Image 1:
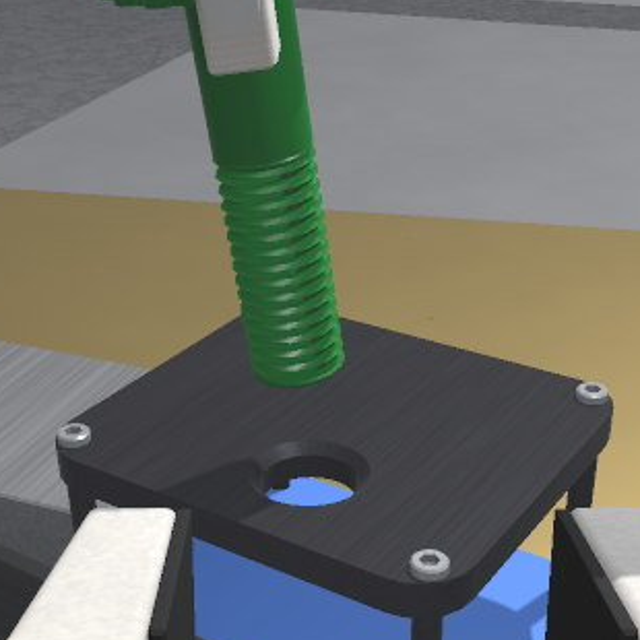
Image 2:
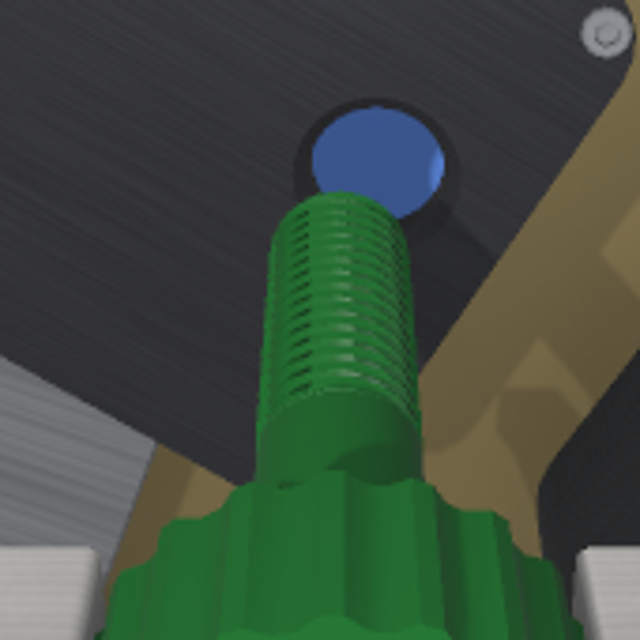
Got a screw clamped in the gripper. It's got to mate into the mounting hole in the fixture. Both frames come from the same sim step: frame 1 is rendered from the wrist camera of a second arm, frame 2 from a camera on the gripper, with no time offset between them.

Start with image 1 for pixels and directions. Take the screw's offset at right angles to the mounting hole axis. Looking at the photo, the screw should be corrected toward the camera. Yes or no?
Yes
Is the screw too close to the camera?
No.
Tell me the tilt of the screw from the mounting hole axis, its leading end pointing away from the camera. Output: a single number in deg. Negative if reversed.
2
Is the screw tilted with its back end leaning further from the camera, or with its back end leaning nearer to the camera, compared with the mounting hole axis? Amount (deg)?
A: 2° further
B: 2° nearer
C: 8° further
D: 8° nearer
B
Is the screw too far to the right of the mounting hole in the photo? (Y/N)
N
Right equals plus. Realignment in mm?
1 mm
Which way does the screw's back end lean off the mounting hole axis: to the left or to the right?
left
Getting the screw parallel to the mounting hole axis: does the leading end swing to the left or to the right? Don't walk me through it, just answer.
left
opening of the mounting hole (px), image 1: (309, 471)
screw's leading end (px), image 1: (298, 365)
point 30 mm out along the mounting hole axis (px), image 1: (306, 314)
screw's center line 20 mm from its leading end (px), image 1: (281, 258)
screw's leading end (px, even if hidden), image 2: (339, 248)
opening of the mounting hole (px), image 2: (376, 177)
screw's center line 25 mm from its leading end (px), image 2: (339, 374)
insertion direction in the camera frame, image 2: [0.05, -0.30, 0.95]
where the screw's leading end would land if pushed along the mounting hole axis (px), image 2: (346, 189)
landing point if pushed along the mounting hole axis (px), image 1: (300, 459)
